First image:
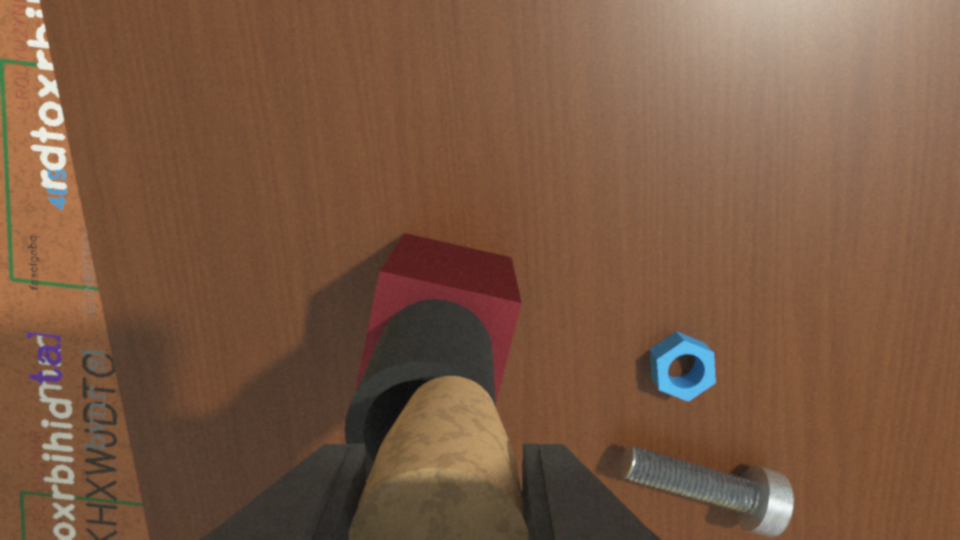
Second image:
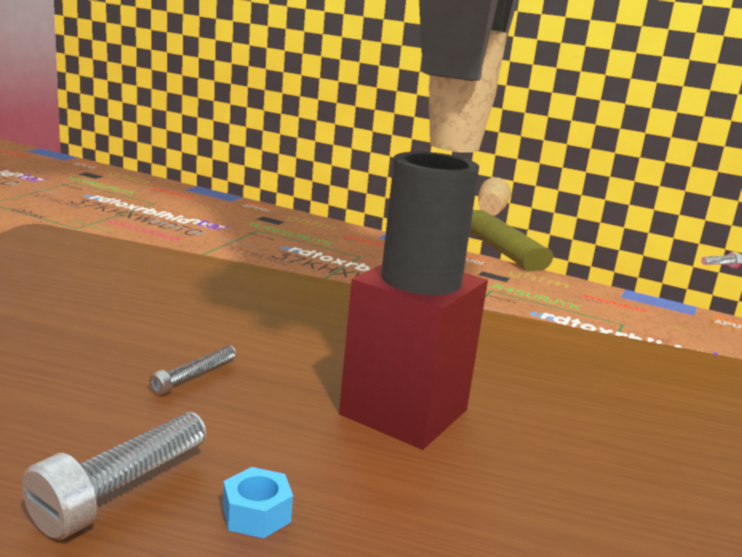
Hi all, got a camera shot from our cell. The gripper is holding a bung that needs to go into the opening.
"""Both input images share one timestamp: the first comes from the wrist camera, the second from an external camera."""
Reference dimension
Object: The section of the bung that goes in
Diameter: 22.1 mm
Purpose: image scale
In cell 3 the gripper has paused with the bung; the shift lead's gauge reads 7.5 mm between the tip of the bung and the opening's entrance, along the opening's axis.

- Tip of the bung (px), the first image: (451,418)
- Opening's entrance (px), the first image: (420,433)
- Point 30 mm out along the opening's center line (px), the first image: (403,525)
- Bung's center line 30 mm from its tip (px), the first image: (442,514)
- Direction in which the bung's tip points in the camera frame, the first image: [0.00, -0.23, 0.97]
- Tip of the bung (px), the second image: (454,146)
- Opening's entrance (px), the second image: (436,161)
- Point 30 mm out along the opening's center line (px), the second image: (447,73)
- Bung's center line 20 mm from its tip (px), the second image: (462,86)
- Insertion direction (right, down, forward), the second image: [-0.10, 0.93, 0.36]
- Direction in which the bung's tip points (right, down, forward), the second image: [-0.10, 0.93, 0.36]
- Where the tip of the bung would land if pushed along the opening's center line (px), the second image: (451,168)
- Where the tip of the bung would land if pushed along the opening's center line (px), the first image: (453,401)
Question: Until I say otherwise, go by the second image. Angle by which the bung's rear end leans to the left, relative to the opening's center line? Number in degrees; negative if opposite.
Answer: 0
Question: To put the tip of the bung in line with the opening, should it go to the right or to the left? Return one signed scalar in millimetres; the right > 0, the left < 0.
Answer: -5
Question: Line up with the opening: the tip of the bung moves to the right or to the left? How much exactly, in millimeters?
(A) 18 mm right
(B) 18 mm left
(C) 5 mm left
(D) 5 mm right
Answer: C
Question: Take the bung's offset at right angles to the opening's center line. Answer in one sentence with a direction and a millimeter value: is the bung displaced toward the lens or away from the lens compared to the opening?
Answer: It is displaced 8 mm toward the lens.
